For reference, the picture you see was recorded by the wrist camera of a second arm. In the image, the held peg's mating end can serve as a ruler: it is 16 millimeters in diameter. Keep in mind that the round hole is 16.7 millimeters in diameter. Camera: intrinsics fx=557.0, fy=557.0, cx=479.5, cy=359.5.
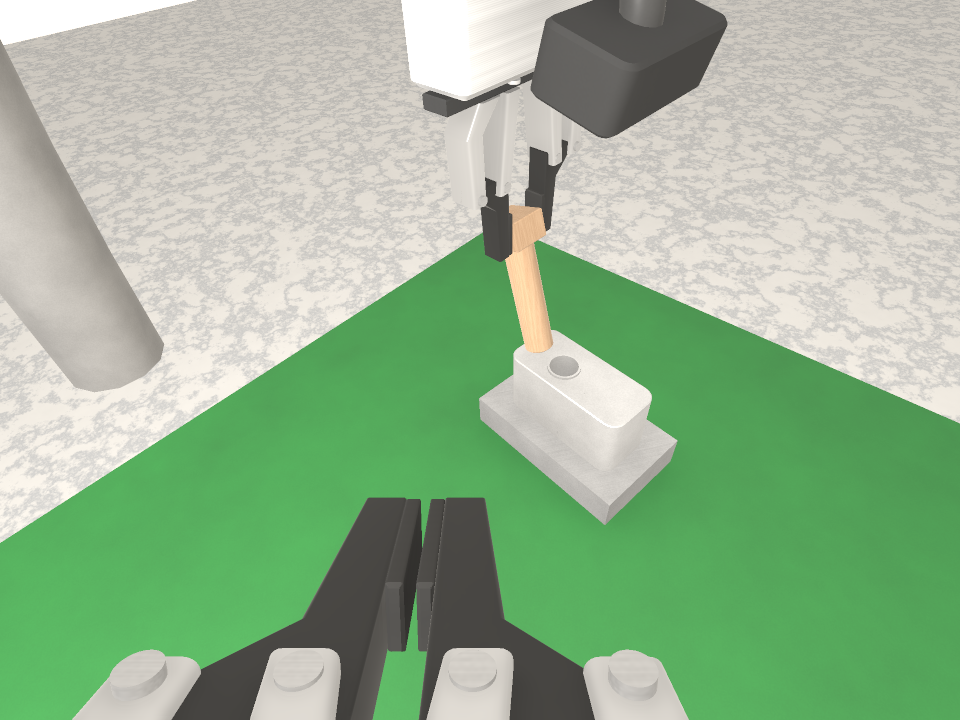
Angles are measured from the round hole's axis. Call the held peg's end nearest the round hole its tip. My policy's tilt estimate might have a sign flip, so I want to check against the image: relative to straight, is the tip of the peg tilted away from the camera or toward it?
The tip is tilted toward the camera.
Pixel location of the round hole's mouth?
(564, 365)
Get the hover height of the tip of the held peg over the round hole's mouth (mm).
13
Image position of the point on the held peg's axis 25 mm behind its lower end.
(531, 307)
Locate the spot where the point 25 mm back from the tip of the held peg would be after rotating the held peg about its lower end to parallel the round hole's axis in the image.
(541, 311)
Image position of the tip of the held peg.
(539, 345)
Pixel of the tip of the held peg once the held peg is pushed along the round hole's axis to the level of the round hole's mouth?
(538, 362)
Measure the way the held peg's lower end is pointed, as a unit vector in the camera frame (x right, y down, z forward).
[0.23, 0.81, 0.53]
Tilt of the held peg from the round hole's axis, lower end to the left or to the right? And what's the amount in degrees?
13° right
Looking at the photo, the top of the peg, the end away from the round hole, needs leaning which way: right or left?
right
